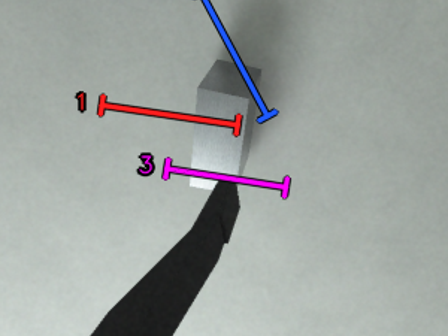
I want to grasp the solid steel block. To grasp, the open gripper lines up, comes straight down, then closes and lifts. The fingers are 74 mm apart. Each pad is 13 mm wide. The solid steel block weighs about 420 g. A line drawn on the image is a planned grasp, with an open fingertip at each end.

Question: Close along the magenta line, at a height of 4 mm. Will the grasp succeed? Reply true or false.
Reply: false
